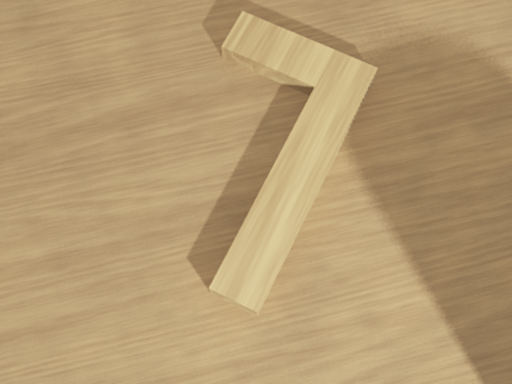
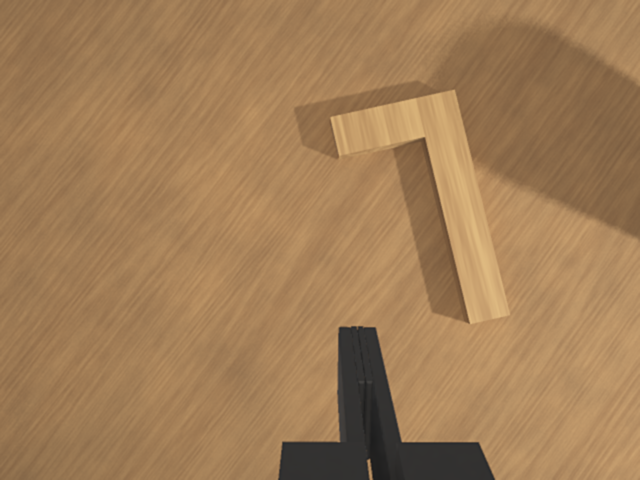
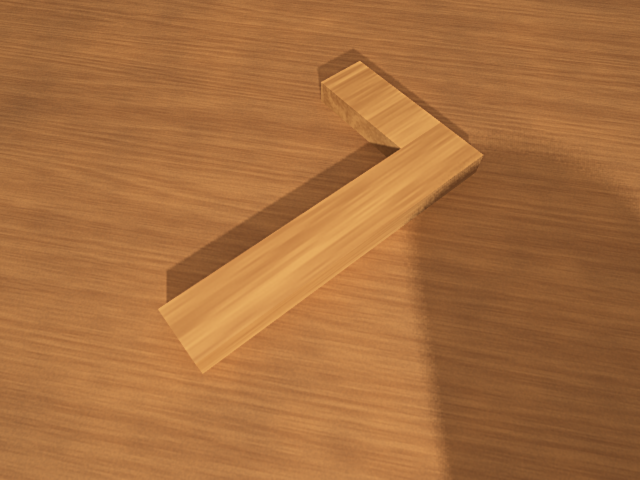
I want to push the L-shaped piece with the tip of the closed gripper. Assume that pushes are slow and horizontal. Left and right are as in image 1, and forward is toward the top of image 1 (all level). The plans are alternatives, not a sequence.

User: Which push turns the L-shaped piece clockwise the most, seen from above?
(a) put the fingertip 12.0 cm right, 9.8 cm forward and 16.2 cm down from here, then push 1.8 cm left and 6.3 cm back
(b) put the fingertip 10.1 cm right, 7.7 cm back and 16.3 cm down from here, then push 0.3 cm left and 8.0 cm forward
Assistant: (b)

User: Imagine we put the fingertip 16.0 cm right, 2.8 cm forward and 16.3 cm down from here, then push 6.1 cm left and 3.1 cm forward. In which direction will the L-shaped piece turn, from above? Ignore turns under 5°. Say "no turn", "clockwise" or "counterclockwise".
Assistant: counterclockwise

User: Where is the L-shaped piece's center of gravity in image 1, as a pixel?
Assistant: (291, 140)

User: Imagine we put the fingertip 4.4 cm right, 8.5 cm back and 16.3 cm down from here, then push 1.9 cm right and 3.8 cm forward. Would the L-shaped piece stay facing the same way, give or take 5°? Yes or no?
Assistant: Yes

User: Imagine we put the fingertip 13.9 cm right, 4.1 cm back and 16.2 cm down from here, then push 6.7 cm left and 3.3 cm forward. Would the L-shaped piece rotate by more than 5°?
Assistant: Yes

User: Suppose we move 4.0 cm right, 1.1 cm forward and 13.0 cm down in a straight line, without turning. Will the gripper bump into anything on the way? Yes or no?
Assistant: No

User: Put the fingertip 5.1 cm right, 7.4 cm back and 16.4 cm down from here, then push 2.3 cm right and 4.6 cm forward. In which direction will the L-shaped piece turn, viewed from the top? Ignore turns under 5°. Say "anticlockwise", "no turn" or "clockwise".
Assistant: no turn

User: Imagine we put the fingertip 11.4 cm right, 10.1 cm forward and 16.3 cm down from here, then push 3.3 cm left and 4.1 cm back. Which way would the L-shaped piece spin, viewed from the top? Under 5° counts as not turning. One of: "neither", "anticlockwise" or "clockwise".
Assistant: anticlockwise

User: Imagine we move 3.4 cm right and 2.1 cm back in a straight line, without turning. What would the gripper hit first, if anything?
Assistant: Nothing

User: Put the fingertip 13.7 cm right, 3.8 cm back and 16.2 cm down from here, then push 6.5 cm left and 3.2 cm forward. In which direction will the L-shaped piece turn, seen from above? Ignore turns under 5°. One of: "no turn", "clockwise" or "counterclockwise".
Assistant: clockwise
